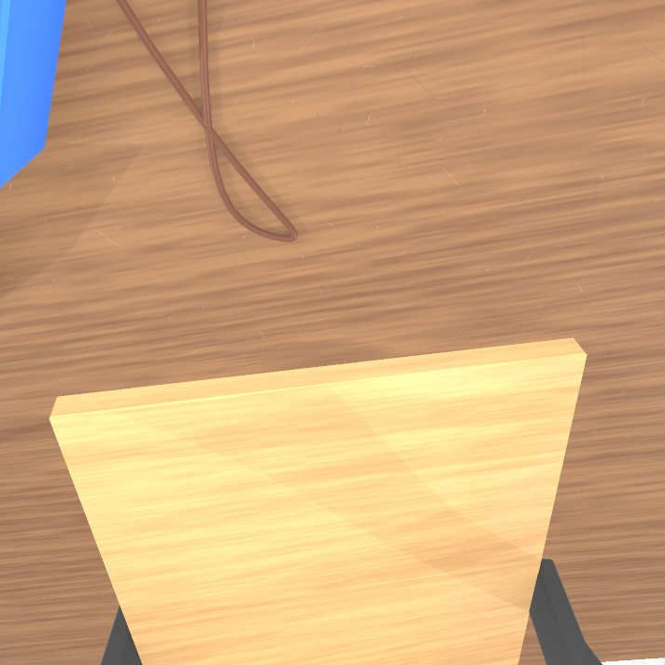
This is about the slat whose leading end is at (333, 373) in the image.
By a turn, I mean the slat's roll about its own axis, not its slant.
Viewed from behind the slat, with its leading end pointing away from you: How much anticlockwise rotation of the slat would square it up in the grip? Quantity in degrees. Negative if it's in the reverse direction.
6
